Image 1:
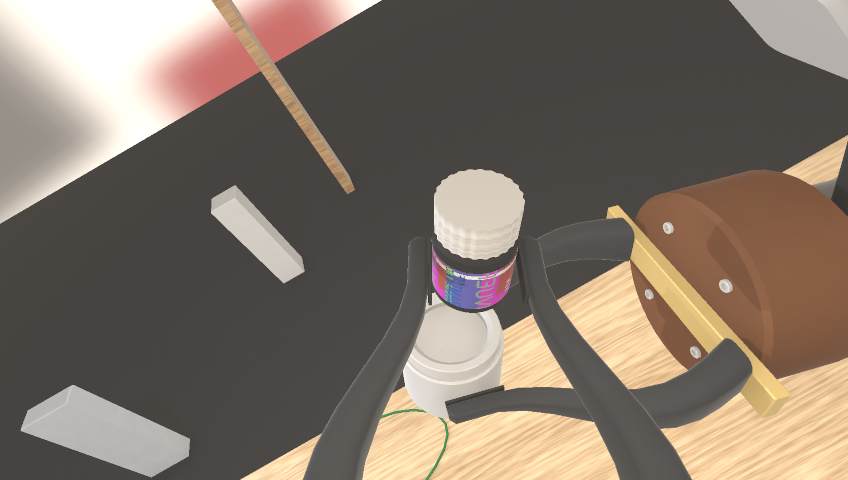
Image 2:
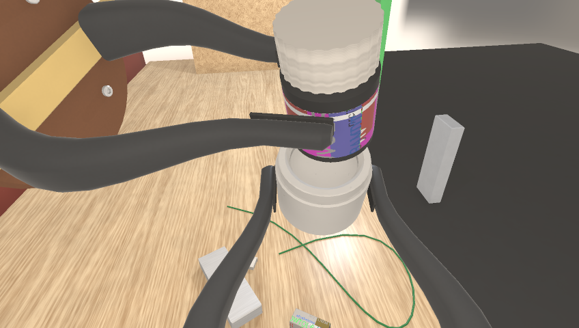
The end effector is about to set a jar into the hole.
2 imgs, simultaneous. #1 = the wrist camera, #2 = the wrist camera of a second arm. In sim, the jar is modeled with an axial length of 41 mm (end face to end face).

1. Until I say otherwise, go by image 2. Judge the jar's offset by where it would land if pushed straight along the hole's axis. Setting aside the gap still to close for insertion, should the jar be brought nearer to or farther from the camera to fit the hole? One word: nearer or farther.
farther

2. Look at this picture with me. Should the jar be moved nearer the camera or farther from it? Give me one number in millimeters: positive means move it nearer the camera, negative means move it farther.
-7.6 mm

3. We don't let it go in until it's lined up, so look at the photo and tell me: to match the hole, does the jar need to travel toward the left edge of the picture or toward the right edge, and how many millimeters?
Toward the left edge, 1.8 mm

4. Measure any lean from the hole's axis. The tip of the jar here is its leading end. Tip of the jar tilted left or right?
Right

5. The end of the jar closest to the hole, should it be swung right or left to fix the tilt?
It should be swung left.

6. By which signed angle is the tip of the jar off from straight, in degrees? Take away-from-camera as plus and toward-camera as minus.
+2°
